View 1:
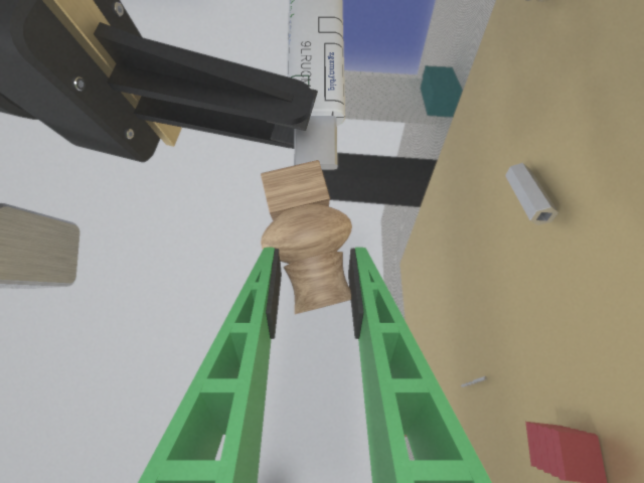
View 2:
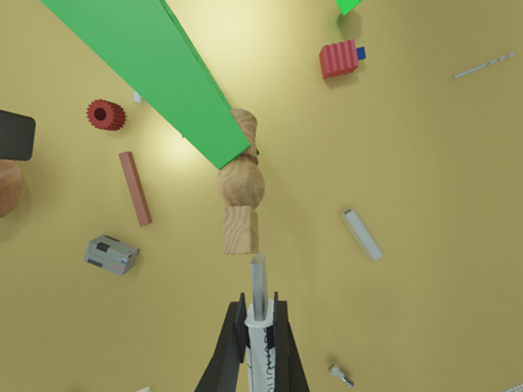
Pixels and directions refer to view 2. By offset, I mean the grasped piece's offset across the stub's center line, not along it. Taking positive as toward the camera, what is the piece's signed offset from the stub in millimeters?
+9.2 mm
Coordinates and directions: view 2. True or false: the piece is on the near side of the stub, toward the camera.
True
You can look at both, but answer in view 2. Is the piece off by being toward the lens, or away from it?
Toward the lens, 9.2 mm.
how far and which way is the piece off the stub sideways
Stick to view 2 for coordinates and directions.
6.0 mm left
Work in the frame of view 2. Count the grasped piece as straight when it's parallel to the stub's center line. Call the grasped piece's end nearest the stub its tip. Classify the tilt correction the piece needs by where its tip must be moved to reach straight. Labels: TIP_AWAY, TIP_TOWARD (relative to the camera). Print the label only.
TIP_AWAY
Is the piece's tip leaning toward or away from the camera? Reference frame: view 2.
It's leaning toward the camera.
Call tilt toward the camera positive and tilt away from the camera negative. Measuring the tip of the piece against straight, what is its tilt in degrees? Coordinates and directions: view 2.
+14.1°
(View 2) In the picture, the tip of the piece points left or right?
left
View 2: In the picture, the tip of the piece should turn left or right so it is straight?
right
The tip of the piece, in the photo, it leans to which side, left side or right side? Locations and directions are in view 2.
left
